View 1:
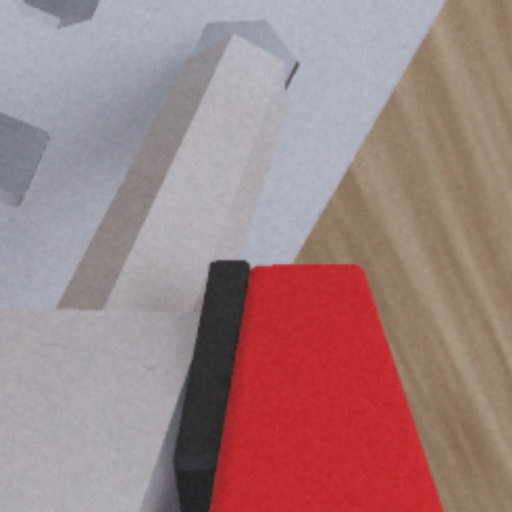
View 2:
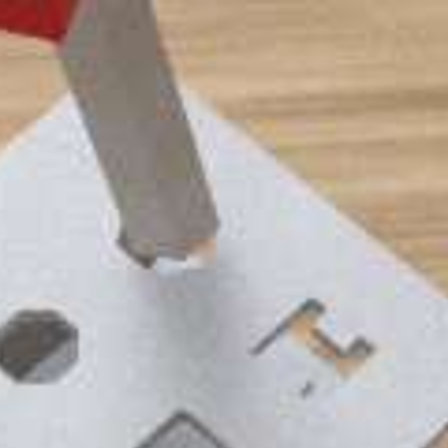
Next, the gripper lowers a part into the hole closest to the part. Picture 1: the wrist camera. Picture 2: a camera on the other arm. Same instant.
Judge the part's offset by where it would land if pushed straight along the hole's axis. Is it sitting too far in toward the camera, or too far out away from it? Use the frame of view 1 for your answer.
Too far out away from it
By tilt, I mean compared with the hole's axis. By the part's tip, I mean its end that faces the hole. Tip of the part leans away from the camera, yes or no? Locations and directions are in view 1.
Yes
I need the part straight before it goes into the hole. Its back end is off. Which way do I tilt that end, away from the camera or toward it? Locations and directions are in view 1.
Away from the camera.
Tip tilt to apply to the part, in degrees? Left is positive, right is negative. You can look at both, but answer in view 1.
+6°
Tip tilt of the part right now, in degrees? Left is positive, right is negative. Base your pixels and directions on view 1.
-6°
